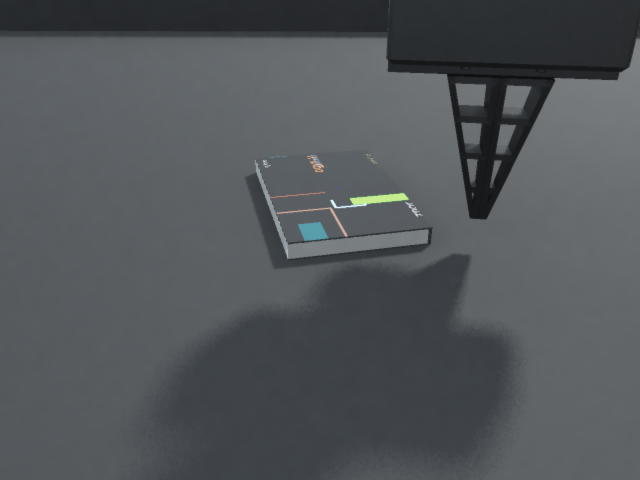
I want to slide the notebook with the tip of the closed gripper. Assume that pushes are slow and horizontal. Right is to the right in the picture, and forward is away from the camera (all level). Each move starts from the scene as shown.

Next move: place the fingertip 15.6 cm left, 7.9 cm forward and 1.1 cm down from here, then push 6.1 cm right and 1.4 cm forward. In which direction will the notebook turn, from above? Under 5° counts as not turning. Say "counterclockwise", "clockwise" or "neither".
clockwise

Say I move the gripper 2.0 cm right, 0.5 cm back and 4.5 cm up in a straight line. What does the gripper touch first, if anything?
Nothing
